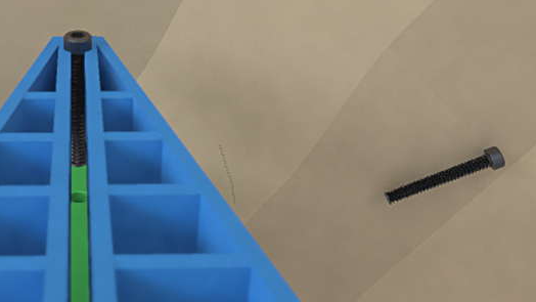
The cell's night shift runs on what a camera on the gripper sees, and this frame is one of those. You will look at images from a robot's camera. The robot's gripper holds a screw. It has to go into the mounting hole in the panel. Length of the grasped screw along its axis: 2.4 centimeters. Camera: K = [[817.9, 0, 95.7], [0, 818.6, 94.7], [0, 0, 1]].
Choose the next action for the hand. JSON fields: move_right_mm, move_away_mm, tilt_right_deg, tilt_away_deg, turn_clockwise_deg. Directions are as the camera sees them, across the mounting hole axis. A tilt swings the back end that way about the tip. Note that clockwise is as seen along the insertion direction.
{"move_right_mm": 0.0, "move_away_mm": 0.0, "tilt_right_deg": 0, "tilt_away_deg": 0, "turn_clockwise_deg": 0}
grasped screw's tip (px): [78, 163]
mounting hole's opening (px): [78, 196]
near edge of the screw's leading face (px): [78, 167]
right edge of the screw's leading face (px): [86, 163]
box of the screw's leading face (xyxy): [70, 158, 86, 167]
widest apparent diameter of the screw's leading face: 16 px
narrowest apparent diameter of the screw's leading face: 9 px
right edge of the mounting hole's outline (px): [88, 196]
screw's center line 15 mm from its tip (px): [78, 86]
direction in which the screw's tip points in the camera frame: [-0.01, 0.89, 0.46]
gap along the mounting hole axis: 7.1 mm
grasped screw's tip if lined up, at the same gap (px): [78, 163]
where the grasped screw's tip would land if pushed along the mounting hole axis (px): [78, 196]
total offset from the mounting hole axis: 0.0 mm
